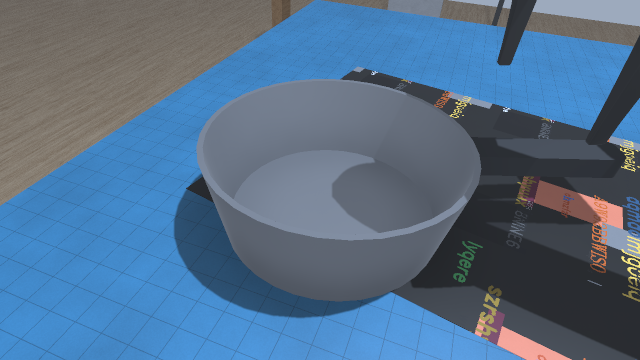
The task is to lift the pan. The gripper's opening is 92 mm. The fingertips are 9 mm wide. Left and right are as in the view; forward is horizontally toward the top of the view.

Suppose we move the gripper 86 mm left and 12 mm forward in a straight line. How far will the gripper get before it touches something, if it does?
All the way
